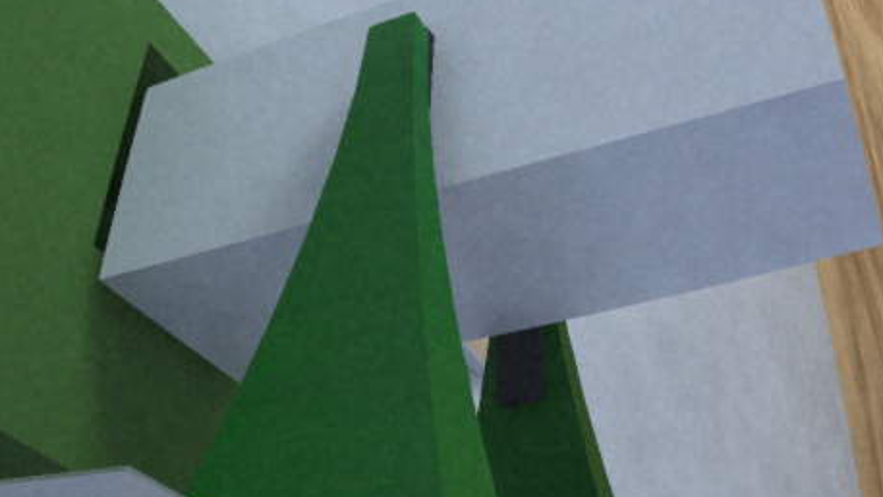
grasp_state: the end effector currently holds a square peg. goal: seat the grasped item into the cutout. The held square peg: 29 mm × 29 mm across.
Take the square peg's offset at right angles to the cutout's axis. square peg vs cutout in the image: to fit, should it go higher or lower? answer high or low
high

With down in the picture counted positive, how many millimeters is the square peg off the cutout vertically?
4.1 mm

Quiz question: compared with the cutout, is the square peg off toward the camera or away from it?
Toward it

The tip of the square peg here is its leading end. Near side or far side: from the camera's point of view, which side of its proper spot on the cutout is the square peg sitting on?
Near side

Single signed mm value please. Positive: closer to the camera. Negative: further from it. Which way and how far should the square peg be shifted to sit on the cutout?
-5.9
